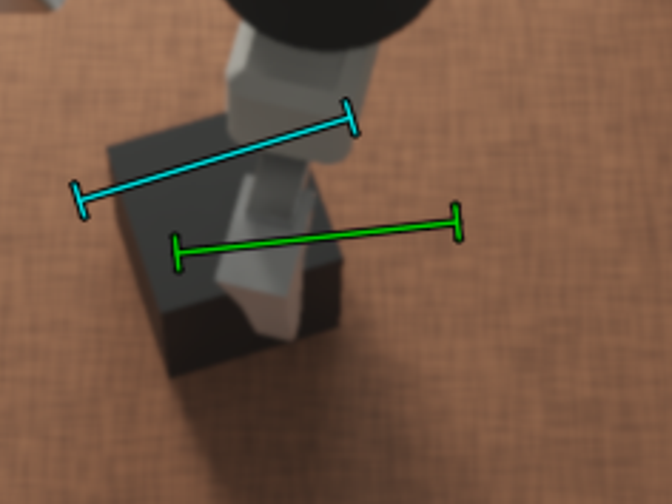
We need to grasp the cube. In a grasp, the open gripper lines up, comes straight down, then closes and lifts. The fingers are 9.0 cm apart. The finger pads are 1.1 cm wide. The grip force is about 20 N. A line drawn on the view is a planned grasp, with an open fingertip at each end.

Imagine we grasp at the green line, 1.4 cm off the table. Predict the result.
A finger hits the cube on the way in.
